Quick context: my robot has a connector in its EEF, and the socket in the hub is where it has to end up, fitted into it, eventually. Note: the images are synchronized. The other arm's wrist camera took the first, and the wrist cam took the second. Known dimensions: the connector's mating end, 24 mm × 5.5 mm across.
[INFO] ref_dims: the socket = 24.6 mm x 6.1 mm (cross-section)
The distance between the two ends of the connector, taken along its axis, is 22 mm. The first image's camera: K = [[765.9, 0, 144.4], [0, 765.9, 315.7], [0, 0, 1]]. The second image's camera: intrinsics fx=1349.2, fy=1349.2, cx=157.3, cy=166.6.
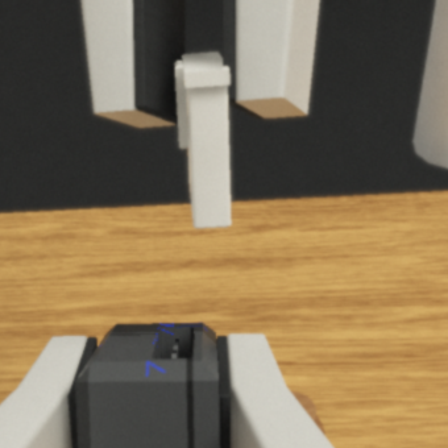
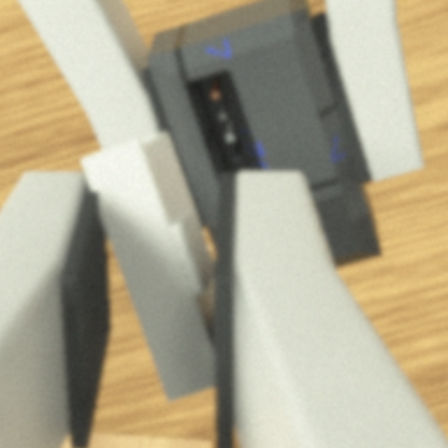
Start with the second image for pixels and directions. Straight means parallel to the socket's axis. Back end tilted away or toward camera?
toward
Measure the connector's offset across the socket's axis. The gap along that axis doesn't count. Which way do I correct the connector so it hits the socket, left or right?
right
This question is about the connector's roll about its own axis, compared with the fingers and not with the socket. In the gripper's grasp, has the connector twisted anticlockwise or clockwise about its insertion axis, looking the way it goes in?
Anticlockwise
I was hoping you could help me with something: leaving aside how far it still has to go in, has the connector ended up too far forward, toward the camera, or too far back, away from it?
back
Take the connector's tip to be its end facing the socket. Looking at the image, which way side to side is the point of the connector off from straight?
Right
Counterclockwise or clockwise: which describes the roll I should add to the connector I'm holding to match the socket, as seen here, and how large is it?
Clockwise, 2°.
